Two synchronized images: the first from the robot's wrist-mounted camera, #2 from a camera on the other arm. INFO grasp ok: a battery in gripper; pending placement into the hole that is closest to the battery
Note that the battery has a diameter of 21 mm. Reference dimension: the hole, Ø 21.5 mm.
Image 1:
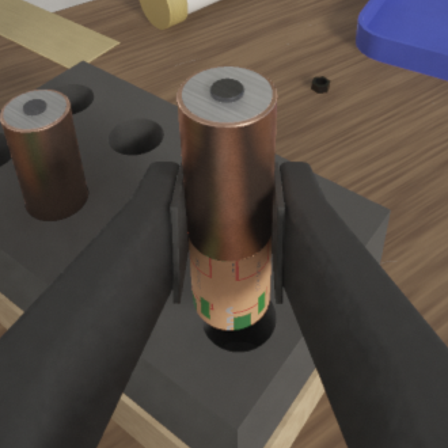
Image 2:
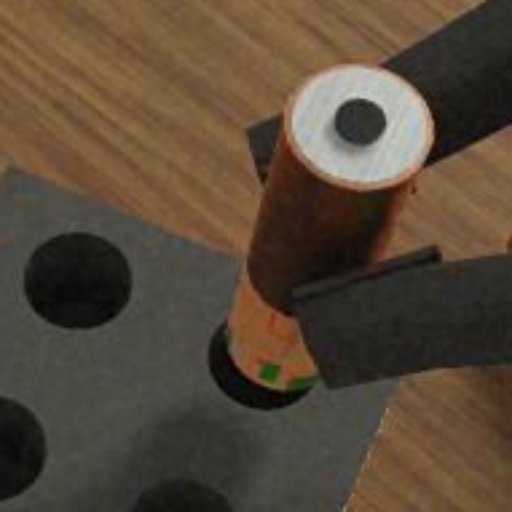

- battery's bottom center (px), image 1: (231, 295)
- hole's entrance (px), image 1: (239, 317)
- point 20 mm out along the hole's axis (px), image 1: (238, 273)
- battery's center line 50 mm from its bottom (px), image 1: (228, 162)
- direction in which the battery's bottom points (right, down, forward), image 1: [0.00, 0.81, 0.58]
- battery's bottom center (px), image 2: (283, 338)
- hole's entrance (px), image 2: (263, 358)
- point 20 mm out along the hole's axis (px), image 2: (279, 311)
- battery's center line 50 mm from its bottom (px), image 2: (333, 197)
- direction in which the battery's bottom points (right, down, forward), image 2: [-0.01, 0.36, 0.93]
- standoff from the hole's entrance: 12.5 mm
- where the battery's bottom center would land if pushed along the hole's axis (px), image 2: (273, 367)
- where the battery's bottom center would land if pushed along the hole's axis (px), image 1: (231, 321)
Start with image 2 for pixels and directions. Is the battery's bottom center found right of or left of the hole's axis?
right
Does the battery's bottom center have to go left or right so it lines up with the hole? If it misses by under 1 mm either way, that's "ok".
left
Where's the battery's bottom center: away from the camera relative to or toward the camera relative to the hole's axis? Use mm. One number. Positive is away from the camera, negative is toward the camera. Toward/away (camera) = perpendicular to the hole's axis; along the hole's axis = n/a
-1.0
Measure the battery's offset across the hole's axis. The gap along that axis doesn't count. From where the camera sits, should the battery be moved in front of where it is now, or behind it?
behind
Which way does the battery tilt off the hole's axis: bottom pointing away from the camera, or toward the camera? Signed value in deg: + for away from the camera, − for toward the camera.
0
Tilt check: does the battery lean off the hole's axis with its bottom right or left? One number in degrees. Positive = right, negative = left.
0
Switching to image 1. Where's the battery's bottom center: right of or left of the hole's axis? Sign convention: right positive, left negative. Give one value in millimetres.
-2.1
